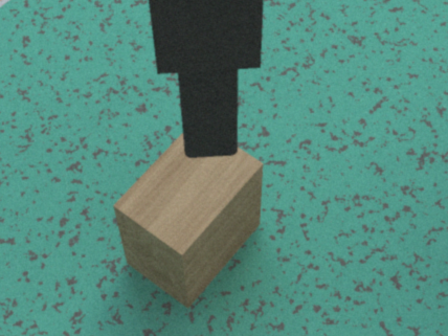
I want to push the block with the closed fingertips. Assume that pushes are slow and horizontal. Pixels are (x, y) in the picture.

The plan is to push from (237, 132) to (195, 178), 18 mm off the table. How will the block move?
It slides, and turns counterclockwise by about 15° (seen from above).
